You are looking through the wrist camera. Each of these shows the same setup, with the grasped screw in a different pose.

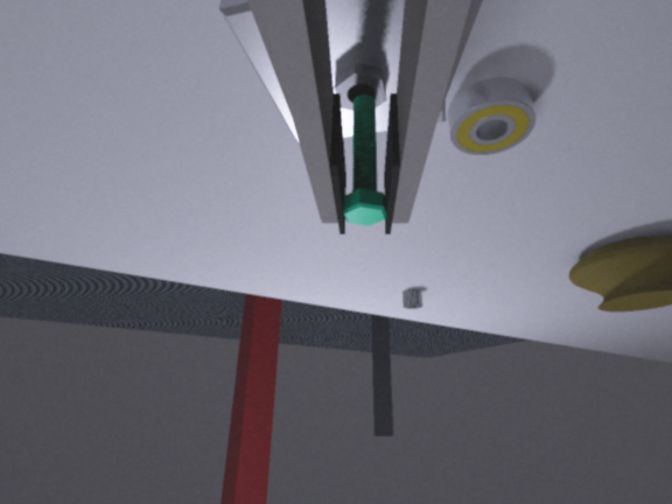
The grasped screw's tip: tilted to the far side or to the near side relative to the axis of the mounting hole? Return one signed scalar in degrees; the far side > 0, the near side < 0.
-1
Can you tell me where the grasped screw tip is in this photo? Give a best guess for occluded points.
x=364, y=102
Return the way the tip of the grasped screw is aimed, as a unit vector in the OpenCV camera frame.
[-0.01, -0.91, 0.41]

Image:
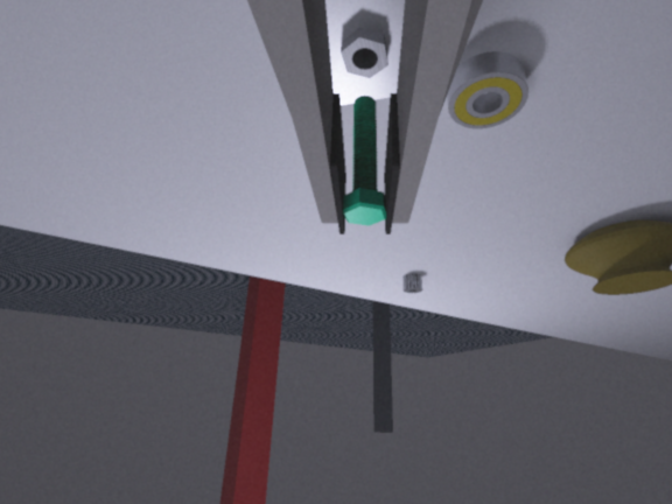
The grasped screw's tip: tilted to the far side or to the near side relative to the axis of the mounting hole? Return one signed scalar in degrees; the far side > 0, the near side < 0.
0
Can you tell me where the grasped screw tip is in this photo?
x=364, y=103
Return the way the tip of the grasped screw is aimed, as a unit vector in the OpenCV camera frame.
[0.00, -0.91, 0.42]

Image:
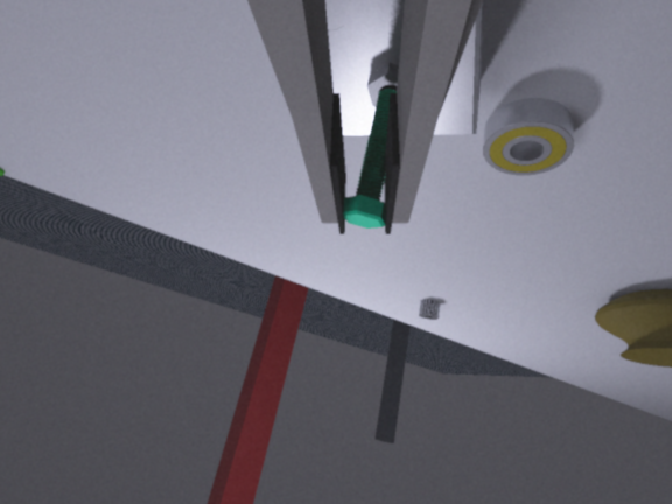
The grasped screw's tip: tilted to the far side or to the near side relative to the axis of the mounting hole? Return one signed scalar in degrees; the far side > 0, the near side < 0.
-10
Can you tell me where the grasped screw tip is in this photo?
x=390, y=96
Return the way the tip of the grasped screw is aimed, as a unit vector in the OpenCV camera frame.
[0.20, -0.95, 0.26]
